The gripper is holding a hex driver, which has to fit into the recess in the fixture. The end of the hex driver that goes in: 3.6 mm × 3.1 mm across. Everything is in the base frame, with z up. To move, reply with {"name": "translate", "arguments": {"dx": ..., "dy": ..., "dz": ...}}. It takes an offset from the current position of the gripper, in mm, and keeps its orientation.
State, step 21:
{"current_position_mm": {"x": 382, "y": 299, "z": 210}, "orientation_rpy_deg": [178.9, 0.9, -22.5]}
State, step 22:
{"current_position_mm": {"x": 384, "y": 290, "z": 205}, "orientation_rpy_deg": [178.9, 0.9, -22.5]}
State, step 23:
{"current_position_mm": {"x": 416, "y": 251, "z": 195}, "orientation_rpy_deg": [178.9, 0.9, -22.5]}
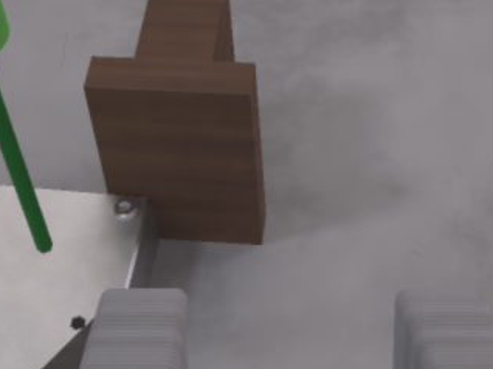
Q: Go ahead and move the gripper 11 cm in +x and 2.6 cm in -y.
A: {"name": "translate", "arguments": {"dx": 110, "dy": -26, "dz": 0}}

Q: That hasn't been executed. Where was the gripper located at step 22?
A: {"x": 384, "y": 290, "z": 205}

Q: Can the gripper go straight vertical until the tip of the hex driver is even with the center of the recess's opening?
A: {"name": "translate", "arguments": {"dx": 0, "dy": 0, "dz": -33}}
